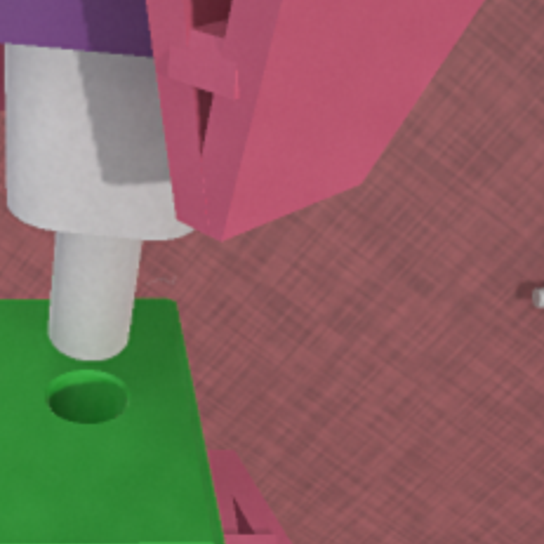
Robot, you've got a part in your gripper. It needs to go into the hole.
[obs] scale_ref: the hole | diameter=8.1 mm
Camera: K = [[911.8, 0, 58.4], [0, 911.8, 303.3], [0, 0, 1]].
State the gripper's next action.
Tilt the part's rear end 5 degrees to the left and 4 degrees further from the camera, pivoting on its tip. Move the part 5.0 mm further from the camera. Then slide it straight in.
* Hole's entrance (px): (87, 395)
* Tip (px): (87, 336)
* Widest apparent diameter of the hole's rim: 78 px
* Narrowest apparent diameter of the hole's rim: 49 px
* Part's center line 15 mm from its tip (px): (103, 194)
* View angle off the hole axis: 52 degrees
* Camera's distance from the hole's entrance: 9.5 cm
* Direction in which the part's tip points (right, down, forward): [-0.07, 0.80, 0.60]
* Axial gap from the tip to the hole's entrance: 10.9 mm
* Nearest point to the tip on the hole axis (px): (88, 306)
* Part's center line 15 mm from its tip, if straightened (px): (89, 187)
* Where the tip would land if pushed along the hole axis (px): (86, 427)
